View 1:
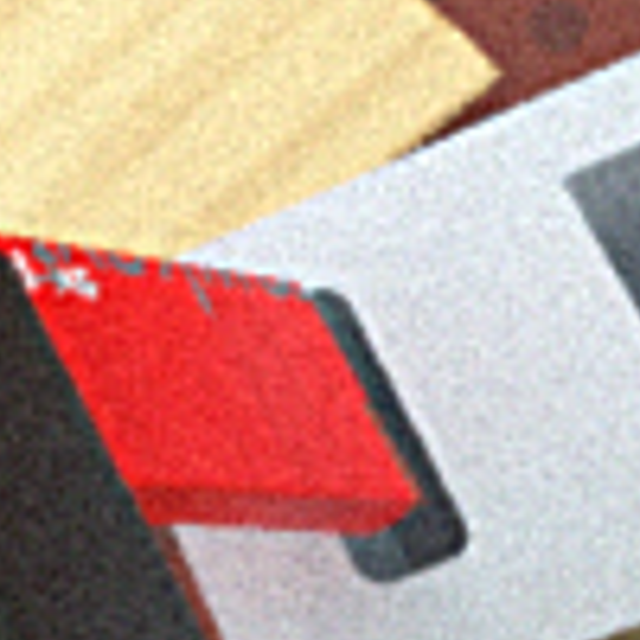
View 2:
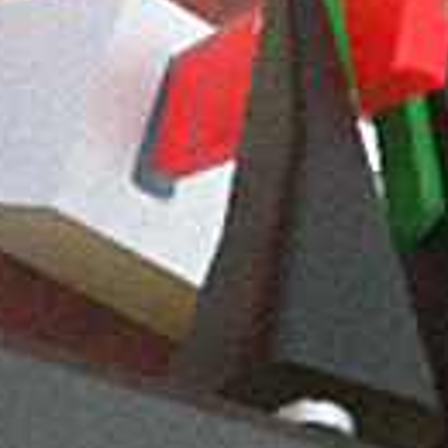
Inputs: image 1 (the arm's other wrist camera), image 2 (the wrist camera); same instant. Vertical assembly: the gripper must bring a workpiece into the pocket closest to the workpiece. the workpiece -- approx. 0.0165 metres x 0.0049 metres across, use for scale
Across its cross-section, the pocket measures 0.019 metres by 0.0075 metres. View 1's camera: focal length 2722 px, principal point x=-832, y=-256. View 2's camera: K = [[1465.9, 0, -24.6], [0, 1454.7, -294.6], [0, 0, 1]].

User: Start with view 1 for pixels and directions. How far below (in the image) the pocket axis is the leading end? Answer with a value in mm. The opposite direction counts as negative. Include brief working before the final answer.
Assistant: Leading end at x=334, y=405, pocket at x=352, y=432
Gap along the axis ≈ 1.3 mm
Pushed straight in, it lands at x=338, y=409
Its miss has a component of 24.7 px up in the image
Scale that way ≈ 15.45 px/mm
Offset = 24.7 / 15.45 = 1.6 mm
=> -1.6
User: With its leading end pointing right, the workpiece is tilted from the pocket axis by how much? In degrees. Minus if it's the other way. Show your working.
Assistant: Leading end at x=334, y=405
20 mm back along its center line: x=168, y=387
If it were straight, that would be at x=269, y=345
The difference has a component of 109.7 px left
At about 17.0 px/mm, that's 109.7 / 17.0 = 6.5 mm
Its rear end leans asin(6.5 / 20) = 19° that way, so its leading end points right
=> 19
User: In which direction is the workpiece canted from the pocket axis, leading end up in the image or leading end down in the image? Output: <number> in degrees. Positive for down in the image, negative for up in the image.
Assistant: -4
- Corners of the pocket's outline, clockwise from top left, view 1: x=233, y=323, x=338, y=279, x=480, y=549, x=366, y=593
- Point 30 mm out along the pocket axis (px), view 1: x=251, y=342
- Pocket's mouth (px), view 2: x=171, y=126
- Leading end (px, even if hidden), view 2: x=180, y=114
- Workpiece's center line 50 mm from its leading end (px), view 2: x=354, y=32
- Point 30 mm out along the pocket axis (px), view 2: x=332, y=126
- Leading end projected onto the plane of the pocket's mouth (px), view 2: x=174, y=114
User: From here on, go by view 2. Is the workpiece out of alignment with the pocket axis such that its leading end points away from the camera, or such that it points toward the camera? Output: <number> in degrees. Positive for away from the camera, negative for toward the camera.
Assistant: 17
